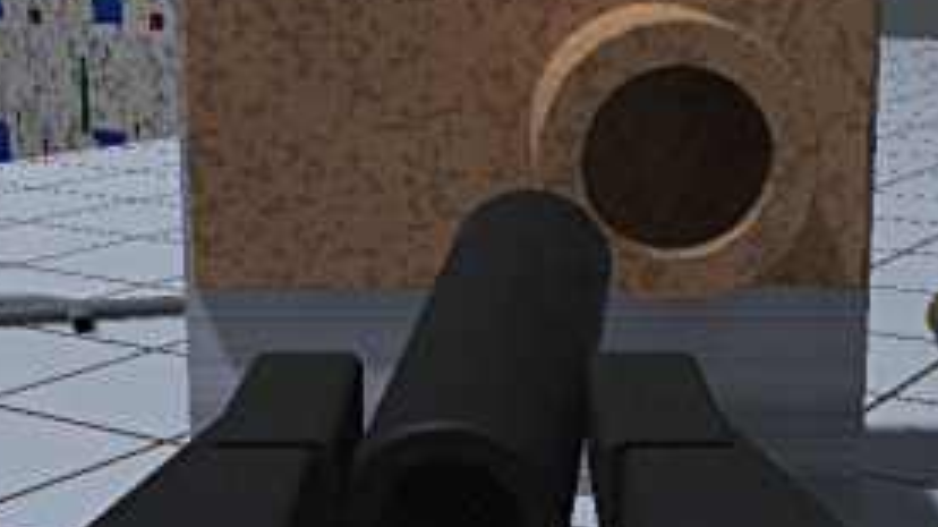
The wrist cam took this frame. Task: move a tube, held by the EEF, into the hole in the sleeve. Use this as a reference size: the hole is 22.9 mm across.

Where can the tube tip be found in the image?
[530, 267]
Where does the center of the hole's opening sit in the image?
[678, 162]
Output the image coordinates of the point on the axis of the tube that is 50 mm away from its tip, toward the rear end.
[476, 445]
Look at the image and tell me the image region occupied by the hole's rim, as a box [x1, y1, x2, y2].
[581, 65, 774, 256]
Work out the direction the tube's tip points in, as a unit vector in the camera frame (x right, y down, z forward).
[0.11, -0.31, 0.94]
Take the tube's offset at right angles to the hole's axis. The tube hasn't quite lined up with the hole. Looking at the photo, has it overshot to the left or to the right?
It has overshot to the left.
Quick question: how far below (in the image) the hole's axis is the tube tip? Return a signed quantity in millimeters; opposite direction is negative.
11
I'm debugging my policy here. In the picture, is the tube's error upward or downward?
Downward
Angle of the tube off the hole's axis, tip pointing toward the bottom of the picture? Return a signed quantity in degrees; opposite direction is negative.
-7.0
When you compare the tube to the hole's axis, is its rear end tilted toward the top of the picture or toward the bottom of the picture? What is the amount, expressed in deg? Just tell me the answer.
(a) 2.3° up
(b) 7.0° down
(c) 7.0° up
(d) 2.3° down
b
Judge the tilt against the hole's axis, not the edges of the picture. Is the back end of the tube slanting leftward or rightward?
It slants leftward.
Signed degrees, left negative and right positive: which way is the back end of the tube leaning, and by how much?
-6.4°
